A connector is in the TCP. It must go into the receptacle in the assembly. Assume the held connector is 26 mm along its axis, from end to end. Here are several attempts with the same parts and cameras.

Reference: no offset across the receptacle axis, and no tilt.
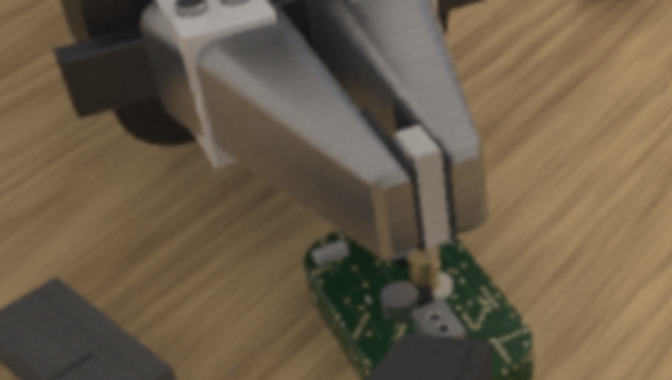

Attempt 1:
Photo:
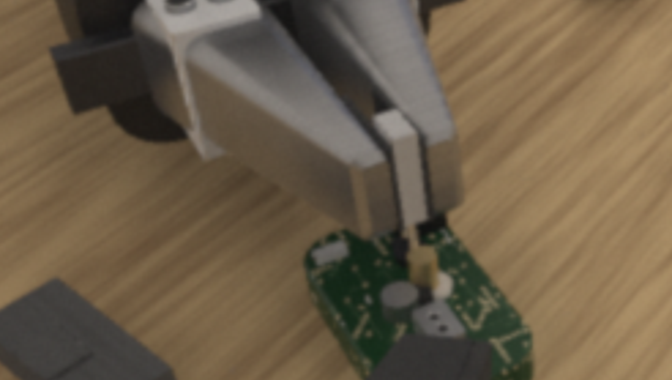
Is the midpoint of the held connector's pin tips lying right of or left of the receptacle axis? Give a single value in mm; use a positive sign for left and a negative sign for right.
+3.3
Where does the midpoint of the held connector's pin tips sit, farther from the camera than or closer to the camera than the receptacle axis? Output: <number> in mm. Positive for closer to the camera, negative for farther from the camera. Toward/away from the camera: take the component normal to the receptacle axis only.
-9.9
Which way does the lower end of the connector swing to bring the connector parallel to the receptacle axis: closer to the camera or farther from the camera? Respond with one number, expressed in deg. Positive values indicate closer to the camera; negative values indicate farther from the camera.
0.0
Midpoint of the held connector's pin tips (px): (410, 240)
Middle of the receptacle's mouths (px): (438, 321)

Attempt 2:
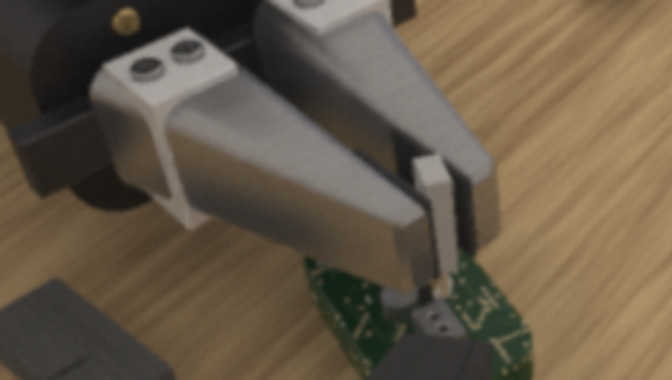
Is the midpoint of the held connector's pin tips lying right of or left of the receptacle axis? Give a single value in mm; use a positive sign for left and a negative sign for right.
-1.4
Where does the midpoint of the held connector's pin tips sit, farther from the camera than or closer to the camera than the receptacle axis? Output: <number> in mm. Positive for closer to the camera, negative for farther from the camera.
+0.9
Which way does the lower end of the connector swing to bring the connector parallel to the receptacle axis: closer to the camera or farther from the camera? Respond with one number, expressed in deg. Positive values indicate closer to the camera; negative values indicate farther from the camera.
-2.0
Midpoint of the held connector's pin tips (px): (442, 288)
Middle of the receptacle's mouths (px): (438, 321)

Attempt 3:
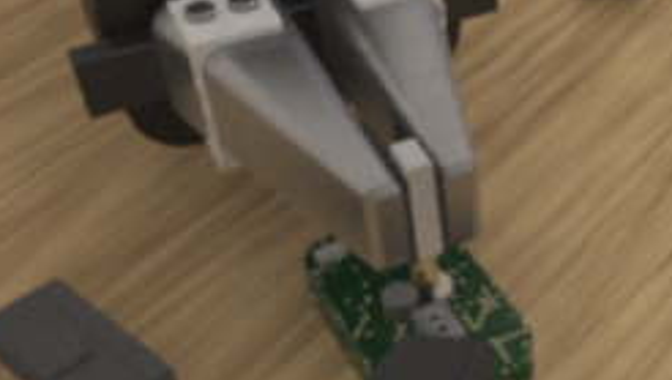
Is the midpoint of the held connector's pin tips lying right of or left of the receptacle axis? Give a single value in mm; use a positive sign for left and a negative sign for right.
+1.1
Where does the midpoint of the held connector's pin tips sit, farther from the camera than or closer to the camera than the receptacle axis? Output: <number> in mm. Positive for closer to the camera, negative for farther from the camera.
-0.4
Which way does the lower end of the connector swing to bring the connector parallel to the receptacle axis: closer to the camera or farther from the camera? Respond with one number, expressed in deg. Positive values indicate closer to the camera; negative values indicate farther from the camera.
-1.3
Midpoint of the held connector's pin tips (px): (426, 273)
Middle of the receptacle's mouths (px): (438, 321)

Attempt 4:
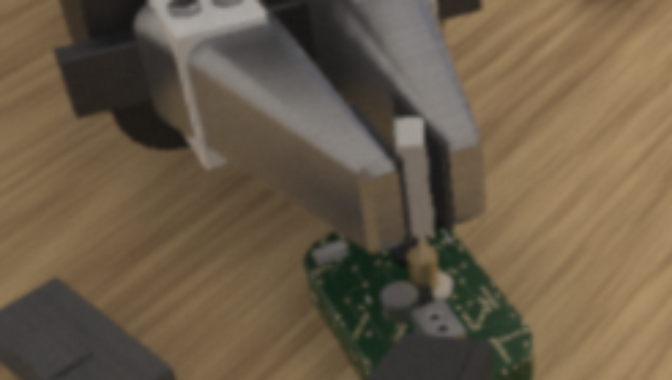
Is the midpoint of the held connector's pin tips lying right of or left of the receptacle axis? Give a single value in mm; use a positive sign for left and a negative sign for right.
+1.1
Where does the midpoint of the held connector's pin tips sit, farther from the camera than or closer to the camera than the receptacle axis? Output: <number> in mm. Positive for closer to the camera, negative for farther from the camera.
-3.0
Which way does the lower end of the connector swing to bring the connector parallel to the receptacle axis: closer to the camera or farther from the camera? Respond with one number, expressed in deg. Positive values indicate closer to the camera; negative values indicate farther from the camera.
0.0
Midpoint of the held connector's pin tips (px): (423, 251)
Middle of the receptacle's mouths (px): (438, 321)

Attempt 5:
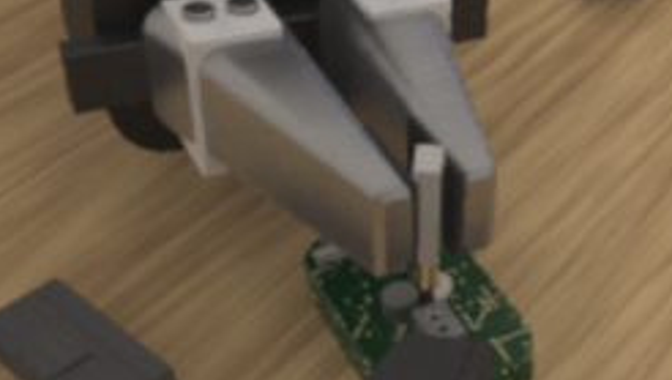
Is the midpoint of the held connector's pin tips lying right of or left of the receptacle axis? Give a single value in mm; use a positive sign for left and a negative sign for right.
+1.4
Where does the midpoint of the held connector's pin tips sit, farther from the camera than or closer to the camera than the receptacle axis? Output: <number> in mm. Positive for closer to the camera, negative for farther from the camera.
+0.9
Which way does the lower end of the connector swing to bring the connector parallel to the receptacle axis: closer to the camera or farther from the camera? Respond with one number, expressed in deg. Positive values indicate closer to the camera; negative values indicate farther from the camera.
-2.6
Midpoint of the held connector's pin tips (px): (425, 280)
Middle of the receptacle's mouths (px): (438, 321)
